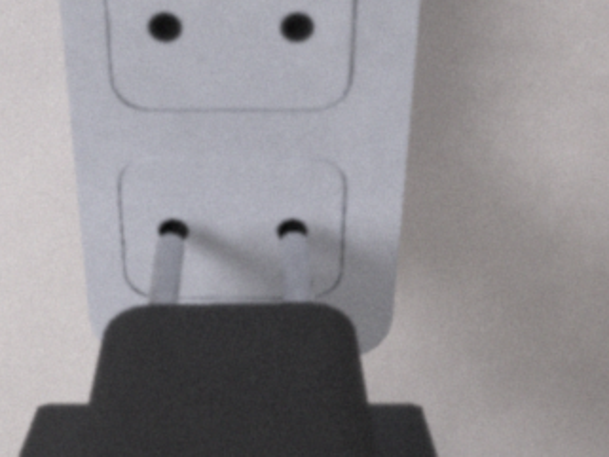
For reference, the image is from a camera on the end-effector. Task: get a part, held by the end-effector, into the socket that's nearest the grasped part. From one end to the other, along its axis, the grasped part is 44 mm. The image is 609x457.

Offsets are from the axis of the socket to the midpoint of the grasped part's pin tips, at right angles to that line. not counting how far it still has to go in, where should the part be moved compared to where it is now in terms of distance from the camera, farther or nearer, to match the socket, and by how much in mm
farther, 1.7 mm
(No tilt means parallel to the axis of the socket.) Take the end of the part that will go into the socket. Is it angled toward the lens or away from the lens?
Away from the lens
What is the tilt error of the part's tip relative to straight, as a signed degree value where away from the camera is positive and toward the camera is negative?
+2°
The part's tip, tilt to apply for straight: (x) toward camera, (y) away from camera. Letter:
x
